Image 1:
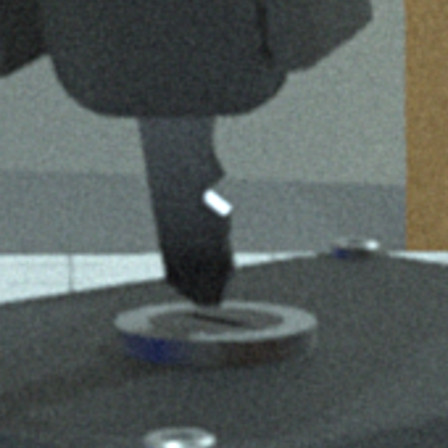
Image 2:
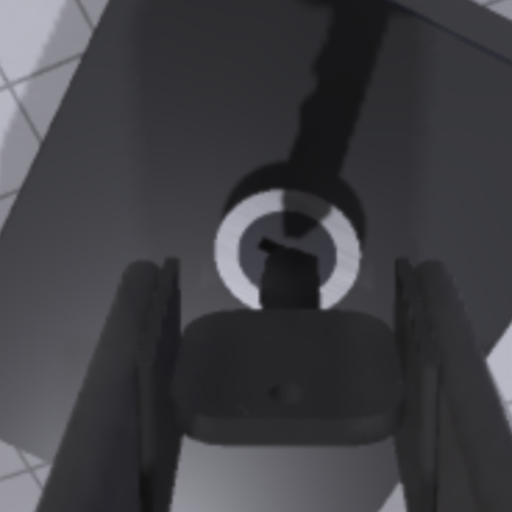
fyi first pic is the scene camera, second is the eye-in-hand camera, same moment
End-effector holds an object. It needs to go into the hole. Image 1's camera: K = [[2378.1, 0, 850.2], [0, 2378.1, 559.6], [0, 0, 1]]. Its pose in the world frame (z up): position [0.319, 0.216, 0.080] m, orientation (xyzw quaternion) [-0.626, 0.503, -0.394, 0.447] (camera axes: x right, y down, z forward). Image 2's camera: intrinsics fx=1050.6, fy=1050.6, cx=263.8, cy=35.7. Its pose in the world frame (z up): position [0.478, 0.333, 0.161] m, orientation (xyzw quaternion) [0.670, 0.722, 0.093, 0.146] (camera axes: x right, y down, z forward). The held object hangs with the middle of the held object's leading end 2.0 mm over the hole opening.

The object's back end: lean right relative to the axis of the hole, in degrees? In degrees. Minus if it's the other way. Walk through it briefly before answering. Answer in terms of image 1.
Tip at (210, 304)
30 mm back along its center line: (166, 30)
If it were straight, that would be at (201, 24)
The difference has a component of 34.7 px left
At about 9.89 px/mm, that's 34.7 / 9.89 = 3.5 mm
Its back end leans asin(3.5 / 30) = 7° that way, so its tip points right
Final answer: -7
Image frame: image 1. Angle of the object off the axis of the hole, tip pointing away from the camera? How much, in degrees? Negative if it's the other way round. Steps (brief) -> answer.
If it were straight, the object would be seen about 79° from end-on
It's seen about 73° from end-on
Its back end leans 79 - 73 = 6° closer to the camera, so its tip points farther from the camera
Final answer: +6
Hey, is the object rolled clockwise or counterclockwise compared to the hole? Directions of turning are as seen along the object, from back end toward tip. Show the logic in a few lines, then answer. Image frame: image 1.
Across its tip, its midline runs from (199, 304) to (222, 304)
Matched to the hole, that would run from (202, 302) to (219, 306)
So it's rolled about 27° counterclockwise
Final answer: Counterclockwise
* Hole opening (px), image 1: (216, 320)
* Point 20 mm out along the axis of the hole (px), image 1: (210, 137)
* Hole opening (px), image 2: (287, 254)
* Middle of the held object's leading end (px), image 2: (287, 254)
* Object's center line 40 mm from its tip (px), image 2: (287, 400)
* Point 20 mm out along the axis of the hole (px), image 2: (276, 336)
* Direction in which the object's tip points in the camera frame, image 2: [0.02, -0.19, 0.98]
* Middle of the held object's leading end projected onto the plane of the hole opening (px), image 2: (287, 247)
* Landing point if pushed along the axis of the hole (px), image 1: (211, 322)
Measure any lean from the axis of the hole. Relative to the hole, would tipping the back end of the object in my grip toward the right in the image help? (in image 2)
No
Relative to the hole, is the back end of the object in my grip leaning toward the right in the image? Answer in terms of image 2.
Yes
